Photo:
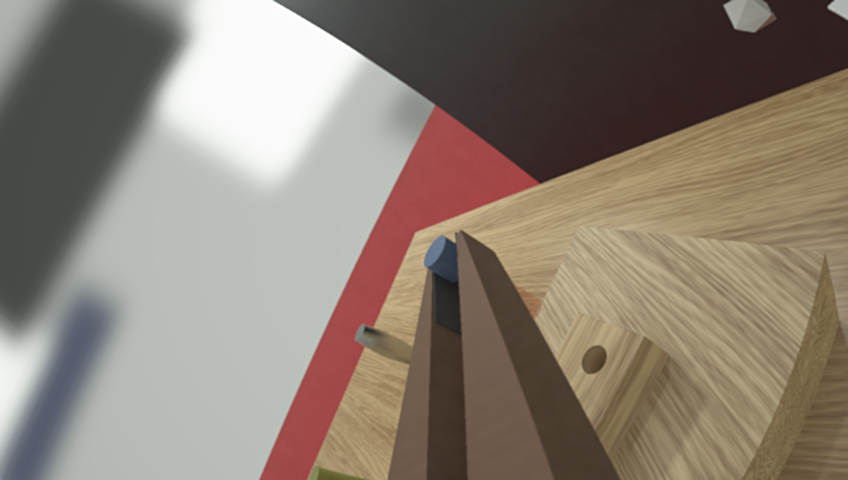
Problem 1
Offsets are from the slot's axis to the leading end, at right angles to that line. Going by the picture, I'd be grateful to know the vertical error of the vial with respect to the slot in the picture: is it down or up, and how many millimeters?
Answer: Up, 4.9 mm
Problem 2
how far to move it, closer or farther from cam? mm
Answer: closer, 9.1 mm
